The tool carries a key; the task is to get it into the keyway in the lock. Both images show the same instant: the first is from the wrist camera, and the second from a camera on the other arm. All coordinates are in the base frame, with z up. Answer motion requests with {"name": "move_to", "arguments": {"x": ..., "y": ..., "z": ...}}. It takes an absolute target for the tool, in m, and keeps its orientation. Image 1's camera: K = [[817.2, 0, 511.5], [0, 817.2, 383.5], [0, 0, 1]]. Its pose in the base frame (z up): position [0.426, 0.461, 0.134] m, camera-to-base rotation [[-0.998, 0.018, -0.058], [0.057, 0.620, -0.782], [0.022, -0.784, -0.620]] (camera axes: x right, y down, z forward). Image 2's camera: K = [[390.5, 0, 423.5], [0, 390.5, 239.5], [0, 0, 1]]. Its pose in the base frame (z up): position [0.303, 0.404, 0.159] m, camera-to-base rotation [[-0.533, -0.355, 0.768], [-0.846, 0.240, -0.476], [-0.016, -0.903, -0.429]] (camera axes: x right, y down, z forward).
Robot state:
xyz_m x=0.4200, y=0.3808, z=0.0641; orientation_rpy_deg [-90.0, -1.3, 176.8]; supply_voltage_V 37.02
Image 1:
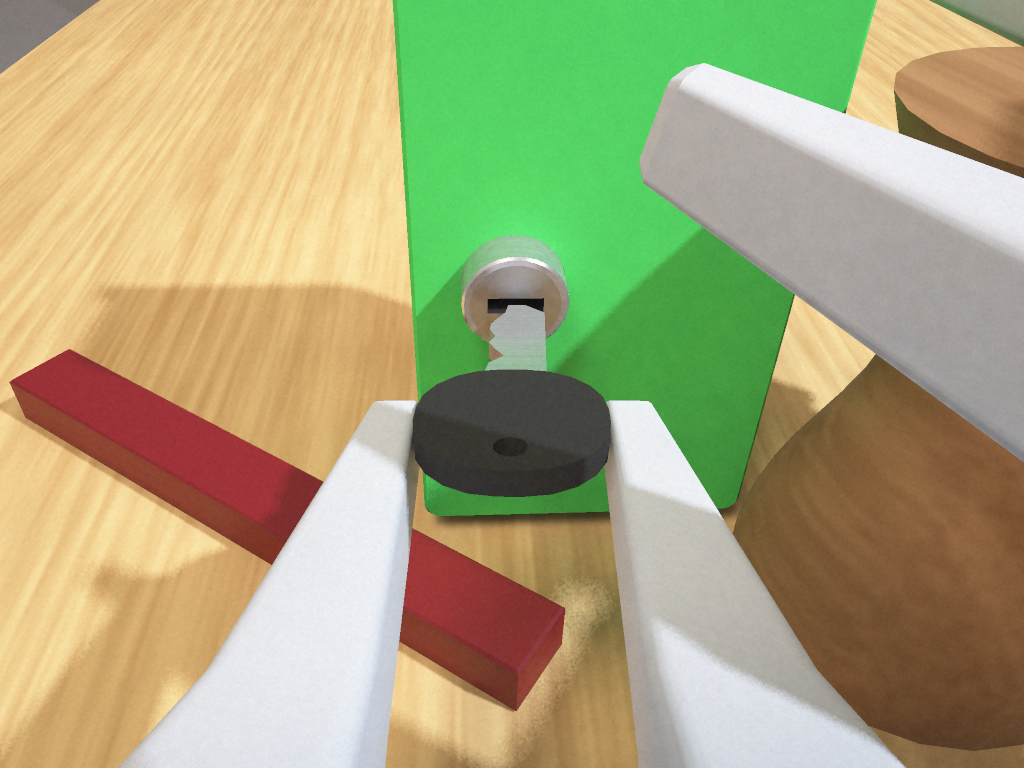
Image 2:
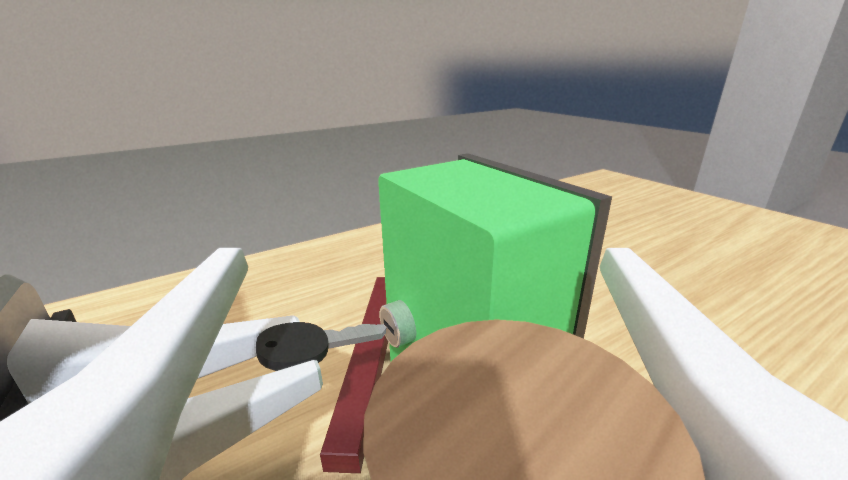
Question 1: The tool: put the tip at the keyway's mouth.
{"name": "move_to", "arguments": {"x": 0.4201, "y": 0.3790, "z": 0.0641}}

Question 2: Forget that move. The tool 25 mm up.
{"name": "move_to", "arguments": {"x": 0.4200, "y": 0.3808, "z": 0.0891}}
